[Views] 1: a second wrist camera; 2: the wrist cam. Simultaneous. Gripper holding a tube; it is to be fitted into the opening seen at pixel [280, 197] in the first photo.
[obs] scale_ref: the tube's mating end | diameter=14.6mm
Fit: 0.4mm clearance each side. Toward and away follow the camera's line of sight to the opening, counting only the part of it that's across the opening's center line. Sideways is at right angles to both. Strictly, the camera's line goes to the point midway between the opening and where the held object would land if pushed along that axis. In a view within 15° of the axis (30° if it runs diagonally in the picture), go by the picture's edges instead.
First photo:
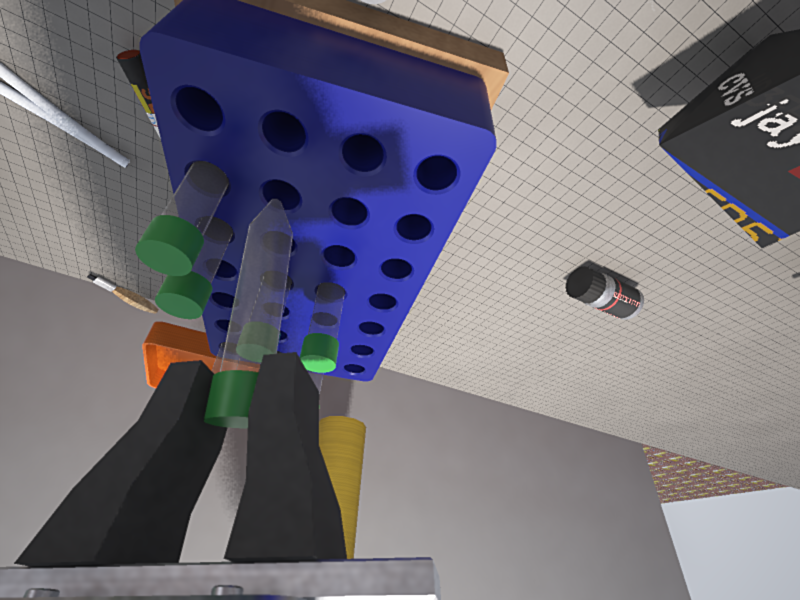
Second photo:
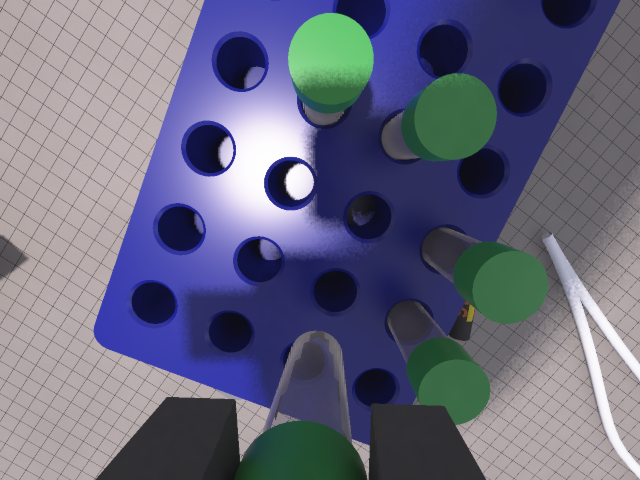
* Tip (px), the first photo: x=276, y=202
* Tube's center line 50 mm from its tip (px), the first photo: x=254, y=329
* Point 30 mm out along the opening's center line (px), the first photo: x=261, y=249
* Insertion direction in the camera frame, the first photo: [0.06, -0.80, 0.60]
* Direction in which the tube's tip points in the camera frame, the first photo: [-0.01, -0.89, 0.46]
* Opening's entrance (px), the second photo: x=335, y=292
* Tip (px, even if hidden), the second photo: x=317, y=343
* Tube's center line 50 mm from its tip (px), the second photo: x=308, y=426
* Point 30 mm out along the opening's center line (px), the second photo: x=342, y=327
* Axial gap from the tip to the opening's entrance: 17 mm
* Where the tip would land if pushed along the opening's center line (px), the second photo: x=317, y=321
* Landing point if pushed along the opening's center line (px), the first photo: x=286, y=173

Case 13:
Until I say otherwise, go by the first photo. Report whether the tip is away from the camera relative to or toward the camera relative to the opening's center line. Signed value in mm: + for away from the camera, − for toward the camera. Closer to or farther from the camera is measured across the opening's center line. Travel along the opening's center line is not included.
-12

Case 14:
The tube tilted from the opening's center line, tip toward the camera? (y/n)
Yes

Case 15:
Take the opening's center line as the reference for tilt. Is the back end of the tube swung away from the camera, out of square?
Yes

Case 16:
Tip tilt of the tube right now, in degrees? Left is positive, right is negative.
+8°

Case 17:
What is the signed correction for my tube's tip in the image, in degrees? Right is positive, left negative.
8°
